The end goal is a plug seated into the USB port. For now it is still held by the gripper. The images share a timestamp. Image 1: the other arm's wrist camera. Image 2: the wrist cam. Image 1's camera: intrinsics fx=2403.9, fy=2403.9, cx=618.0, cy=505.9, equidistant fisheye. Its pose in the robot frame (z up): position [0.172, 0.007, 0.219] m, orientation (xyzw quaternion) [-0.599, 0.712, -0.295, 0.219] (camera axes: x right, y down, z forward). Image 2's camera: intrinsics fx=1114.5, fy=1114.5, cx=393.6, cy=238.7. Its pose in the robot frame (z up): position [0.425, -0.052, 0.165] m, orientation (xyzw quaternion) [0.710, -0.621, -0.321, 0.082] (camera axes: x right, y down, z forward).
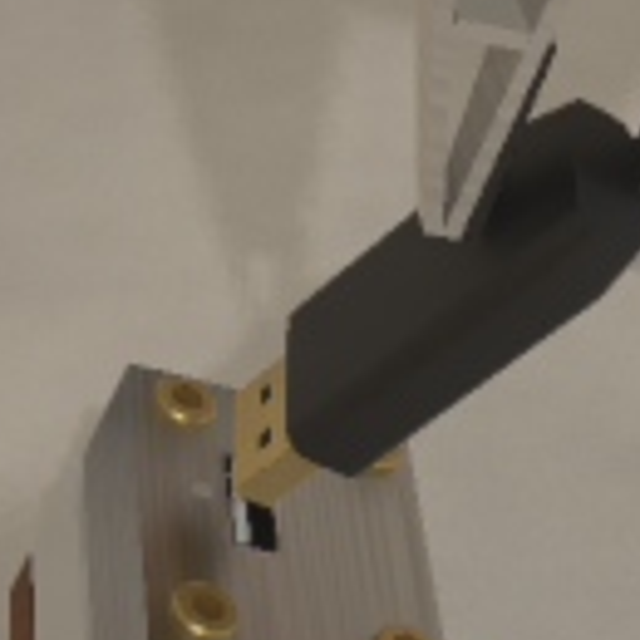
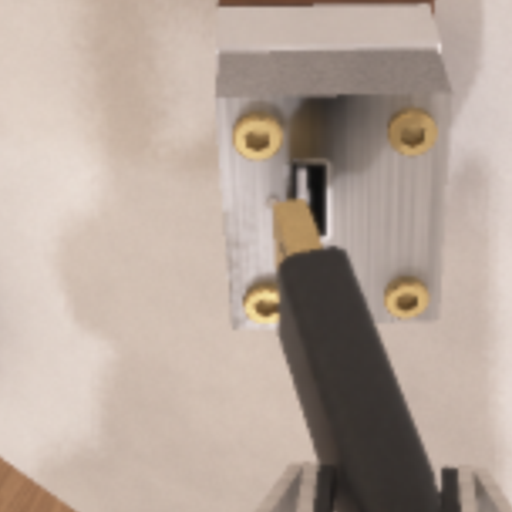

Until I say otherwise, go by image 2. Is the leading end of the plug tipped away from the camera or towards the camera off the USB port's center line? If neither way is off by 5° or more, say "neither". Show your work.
Leading end at (289, 231)
30 mm back along its center line: (349, 401)
If it were straight, that would be at (293, 372)
The difference has a component of 38.9 px away from the camera
At about 6.36 px/mm, that's 38.9 / 6.36 = 6.1 mm
Its back end leans asin(6.1 / 30) = 12° that way, so its leading end points towards the camera
Final answer: Towards
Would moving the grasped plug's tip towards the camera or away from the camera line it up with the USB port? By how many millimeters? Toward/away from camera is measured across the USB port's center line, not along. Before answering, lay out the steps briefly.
Image 2: leading end at (289, 231), USB port at (309, 201)
Image 1: leading end at (250, 451), USB port at (250, 503)
Let g be the gap along the axis, d the offset away from image 2's camera, and s the offset to the right in image 2
s ≈ -3.1 mm
In image 2 it looks 4.0 mm out along the axis: 0.53 g + 0.85 d + 0.02 s = 4.0
In image 1 it looks 4.5 mm out along the axis: 0.76 g - 0.58 d + 0.29 s = 4.5
Solving: g = 7.3 mm, d = 0.2 mm
Final answer: Towards, 0.2 mm
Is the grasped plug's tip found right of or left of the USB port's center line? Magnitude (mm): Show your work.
Leading end at (289, 231), USB port at (309, 201)
Gap along the axis ≈ 7.2 mm
Pushed straight in, it lands at (288, 203)
Its miss has a component of 21.3 px left
Scale that way ≈ 6.96 px/mm
Offset = 21.3 / 6.96 = 3.1 mm
Final answer: Left, 3.1 mm
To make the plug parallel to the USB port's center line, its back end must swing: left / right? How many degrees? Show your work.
Leading end at (289, 231)
30 mm back along its center line: (349, 401)
If it were straight, that would be at (293, 372)
The difference has a component of 54.6 px right
At about 8.44 px/mm, that's 54.6 / 8.44 = 6.5 mm
Its back end leans asin(6.5 / 30) = 13° that way, so its leading end points left
Final answer: Left, 13°
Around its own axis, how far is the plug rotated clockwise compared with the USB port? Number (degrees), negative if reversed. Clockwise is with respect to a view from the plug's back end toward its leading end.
0
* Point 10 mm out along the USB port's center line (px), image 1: (288, 436)
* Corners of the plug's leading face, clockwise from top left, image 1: (232, 394), (269, 409), (267, 509), (230, 494)
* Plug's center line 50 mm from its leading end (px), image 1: (587, 189)
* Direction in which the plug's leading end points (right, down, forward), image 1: [-0.68, 0.44, 0.59]
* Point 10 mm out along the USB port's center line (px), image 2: (311, 239)
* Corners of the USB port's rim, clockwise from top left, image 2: (290, 163), (326, 162), (327, 236), (292, 238)
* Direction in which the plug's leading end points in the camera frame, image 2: [-0.30, -0.69, 0.66]
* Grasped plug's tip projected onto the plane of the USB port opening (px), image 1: (223, 499)
